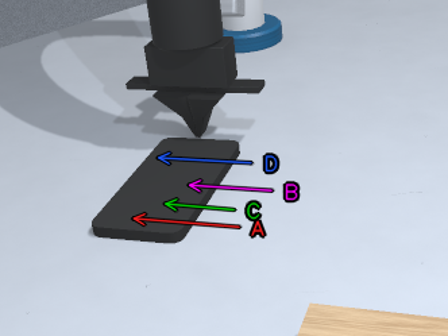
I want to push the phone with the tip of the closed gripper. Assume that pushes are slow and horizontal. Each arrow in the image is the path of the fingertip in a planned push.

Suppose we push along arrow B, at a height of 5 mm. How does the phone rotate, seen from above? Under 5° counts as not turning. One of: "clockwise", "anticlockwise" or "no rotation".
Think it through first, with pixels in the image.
The push goes from (271, 190) to (189, 185).
In the image, it goes mostly left.
The center of mass is at (171, 184).
The push's line passes through the center of mass.
Pushing left, through the center of mass, slides it with almost no turn.
Answer: no rotation
